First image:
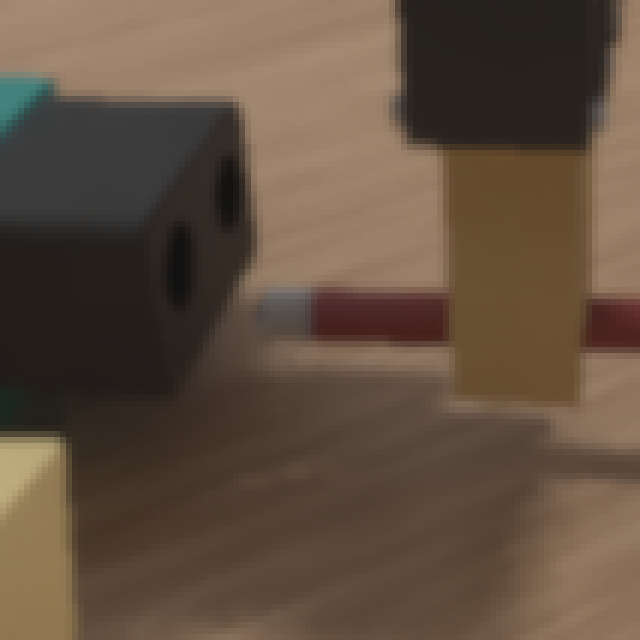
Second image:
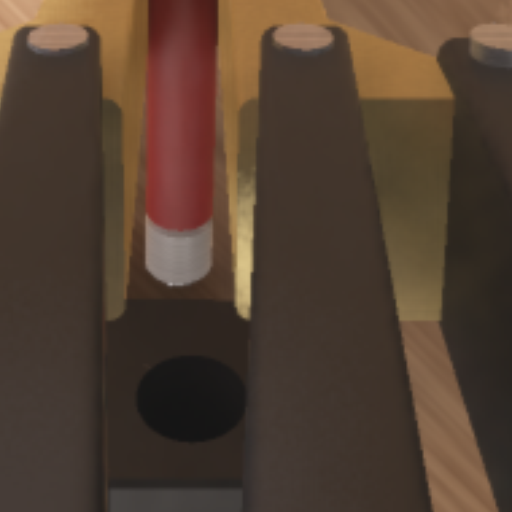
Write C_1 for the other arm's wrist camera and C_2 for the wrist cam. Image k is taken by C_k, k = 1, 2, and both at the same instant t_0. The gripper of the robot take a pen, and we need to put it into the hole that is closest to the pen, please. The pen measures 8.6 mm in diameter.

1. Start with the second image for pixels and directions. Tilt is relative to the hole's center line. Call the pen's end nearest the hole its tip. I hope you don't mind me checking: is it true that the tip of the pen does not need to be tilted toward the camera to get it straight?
No
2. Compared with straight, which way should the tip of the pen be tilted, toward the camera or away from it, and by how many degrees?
Toward the camera, 2°
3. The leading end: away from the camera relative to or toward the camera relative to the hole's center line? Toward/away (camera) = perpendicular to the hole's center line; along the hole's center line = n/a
away
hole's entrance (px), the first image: (180, 266)
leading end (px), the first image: (264, 313)
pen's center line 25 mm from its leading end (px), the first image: (421, 318)
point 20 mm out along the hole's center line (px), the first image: (307, 271)
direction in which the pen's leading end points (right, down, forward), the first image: [-0.98, -0.03, 0.18]
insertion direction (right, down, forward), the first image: [-0.99, -0.05, 0.16]
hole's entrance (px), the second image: (191, 396)
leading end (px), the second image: (178, 267)
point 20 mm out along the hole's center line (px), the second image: (192, 256)
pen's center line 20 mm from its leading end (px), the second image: (180, 131)
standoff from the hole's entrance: 11.8 mm
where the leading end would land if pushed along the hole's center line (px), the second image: (178, 344)
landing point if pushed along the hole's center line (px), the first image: (191, 310)
